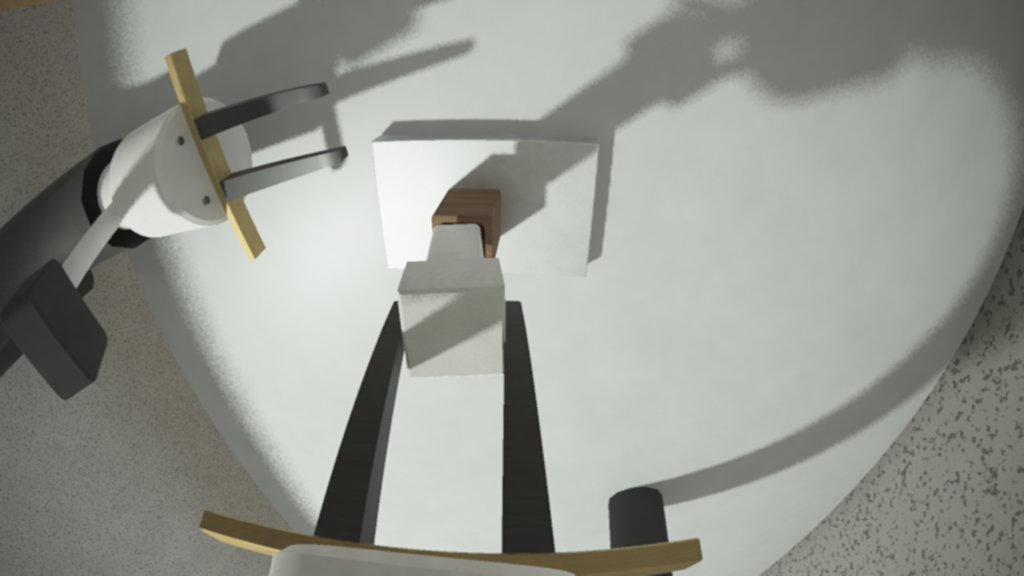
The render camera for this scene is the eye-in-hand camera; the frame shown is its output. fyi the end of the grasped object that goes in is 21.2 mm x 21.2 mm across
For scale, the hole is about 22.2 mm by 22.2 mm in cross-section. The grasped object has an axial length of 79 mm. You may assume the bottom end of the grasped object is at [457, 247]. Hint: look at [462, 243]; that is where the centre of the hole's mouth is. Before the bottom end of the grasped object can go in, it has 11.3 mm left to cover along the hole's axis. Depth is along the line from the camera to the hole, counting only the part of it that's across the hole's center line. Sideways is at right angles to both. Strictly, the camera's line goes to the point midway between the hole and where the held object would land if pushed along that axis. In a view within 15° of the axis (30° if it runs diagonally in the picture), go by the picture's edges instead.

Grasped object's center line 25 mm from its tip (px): [456, 267]
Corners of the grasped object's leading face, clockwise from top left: [432, 225], [479, 223], [480, 268], [435, 269]
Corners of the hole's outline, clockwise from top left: [438, 222], [484, 223], [485, 264], [441, 262]
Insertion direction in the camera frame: [0.08, -0.54, 0.84]
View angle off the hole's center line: 29.3°
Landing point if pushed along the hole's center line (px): [461, 236]

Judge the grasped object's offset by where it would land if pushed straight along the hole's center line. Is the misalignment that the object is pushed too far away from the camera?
No

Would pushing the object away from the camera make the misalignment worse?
No

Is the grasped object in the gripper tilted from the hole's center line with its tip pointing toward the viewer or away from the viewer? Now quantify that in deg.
Away, 12.1°

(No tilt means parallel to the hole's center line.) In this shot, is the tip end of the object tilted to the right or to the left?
It's tilted to the left.

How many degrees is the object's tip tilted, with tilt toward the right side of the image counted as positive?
-6.4°
